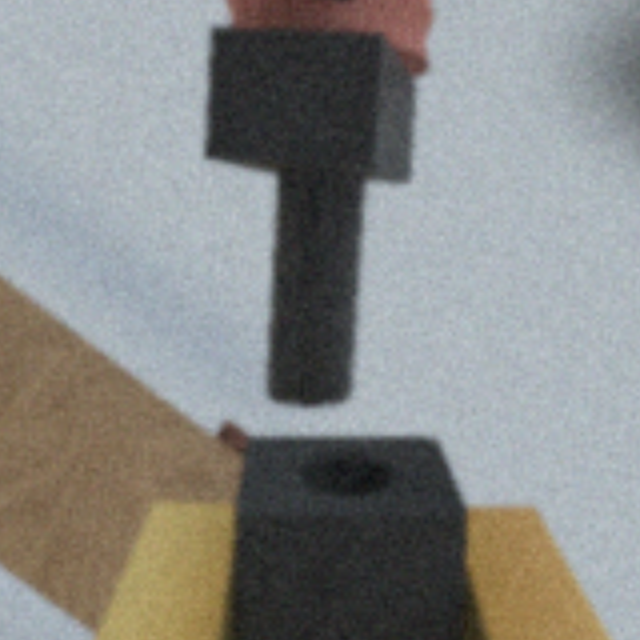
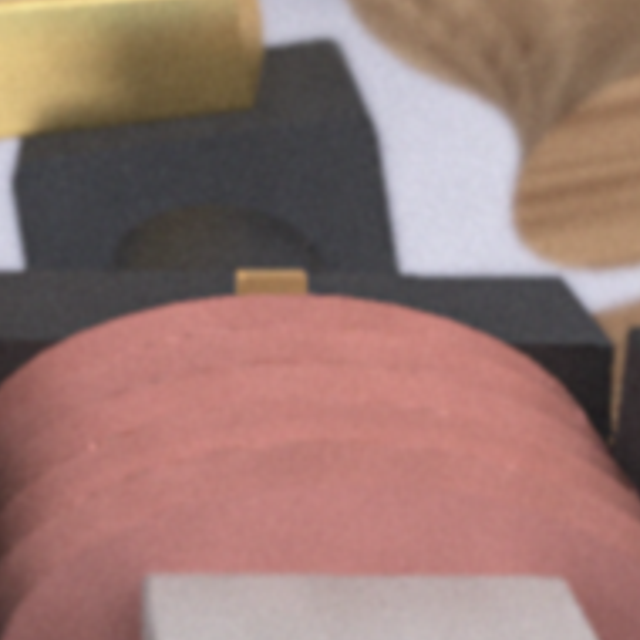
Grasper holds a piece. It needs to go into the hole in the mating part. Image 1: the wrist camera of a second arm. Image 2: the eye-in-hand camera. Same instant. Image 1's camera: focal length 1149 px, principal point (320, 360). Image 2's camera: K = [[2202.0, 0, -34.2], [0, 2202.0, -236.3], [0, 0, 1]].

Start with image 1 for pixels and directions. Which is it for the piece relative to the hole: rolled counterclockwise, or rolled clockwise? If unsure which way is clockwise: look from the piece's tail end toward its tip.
clockwise
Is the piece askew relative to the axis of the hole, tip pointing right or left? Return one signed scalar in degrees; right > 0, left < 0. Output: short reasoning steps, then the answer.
Tip at (309, 396)
30 mm back along its center line: (330, 44)
If it were straight, that would be at (312, 40)
The difference has a component of 17.2 px right
At about 12.04 px/mm, that's 17.2 / 12.04 = 1.4 mm
Its tail end leans asin(1.4 / 30) = 3° that way, so its tip points left
=> -3
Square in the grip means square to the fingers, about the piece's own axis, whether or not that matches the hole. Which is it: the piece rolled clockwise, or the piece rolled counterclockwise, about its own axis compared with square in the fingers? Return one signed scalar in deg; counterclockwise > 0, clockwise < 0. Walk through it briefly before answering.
Across its tip, its midline runs from (269, 393) to (348, 399)
Square in the fingers, that would run from (269, 393) to (348, 399)
So it's rolled about 0°
=> 0
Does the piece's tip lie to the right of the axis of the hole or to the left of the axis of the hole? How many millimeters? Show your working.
Tip at (309, 396), hole at (347, 471)
Gap along the axis ≈ 6.7 mm
Pushed straight in, it lands at (308, 470)
Its miss has a component of 38.7 px left
Scale that way ≈ 11.32 px/mm
Offset = 38.7 / 11.32 = 3.4 mm
=> left, 3.4 mm
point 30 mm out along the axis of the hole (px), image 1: (353, 124)
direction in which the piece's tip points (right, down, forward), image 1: [-0.06, 0.99, 0.12]
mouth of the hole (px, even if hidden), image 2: (212, 282)
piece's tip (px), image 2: (212, 261)
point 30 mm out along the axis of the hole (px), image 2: (231, 471)
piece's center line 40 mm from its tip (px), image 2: (320, 584)
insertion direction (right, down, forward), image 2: [0.08, -0.08, 0.99]
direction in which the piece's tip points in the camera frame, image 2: [0.00, -0.12, 0.99]
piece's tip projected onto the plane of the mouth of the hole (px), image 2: (209, 229)
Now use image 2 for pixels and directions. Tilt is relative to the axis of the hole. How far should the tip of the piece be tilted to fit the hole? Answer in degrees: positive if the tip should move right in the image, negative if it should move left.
+5°
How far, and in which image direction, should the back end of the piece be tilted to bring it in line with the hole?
5° to the left
